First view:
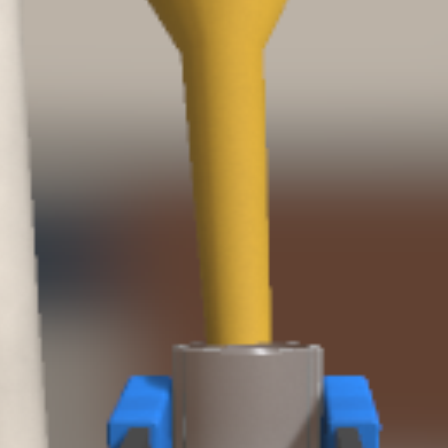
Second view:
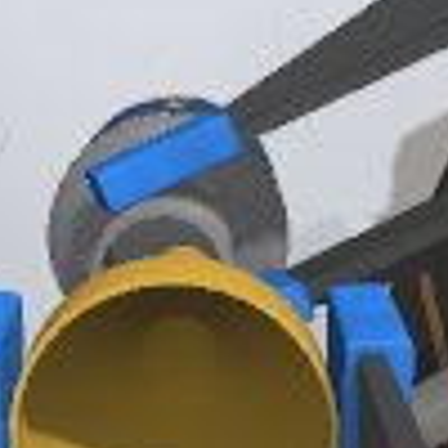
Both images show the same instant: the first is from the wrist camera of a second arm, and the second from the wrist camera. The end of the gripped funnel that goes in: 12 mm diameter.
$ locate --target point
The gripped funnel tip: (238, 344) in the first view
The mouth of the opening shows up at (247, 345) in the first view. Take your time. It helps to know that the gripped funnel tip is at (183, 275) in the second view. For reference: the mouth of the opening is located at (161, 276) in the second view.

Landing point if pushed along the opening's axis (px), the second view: (183, 275)

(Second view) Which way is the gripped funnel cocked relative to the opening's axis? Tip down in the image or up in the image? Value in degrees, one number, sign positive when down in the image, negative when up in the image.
-3
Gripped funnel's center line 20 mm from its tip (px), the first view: (231, 206)
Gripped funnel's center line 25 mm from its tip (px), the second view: (180, 318)
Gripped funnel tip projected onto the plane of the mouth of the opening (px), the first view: (238, 346)
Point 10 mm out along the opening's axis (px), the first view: (247, 279)

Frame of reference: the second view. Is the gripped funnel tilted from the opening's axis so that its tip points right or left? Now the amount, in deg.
0°

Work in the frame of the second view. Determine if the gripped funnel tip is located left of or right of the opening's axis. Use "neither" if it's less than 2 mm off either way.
Right

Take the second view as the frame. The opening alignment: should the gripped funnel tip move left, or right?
Left
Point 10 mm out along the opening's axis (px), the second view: (159, 289)
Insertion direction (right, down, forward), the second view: [0.02, -0.27, 0.96]

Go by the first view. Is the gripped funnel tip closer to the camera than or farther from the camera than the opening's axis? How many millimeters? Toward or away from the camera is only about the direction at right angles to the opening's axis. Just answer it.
3.2 mm closer

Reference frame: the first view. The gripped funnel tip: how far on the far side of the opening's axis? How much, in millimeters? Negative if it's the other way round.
-3.2
